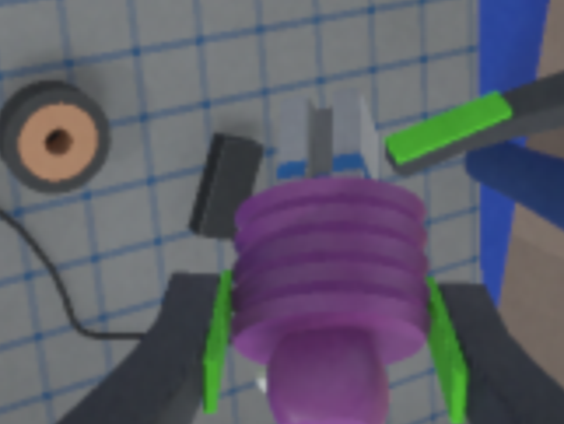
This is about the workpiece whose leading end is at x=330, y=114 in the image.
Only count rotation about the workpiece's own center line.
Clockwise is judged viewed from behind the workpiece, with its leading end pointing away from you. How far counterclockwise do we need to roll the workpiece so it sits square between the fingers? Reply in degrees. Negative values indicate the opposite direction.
-18
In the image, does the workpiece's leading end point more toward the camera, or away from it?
Away
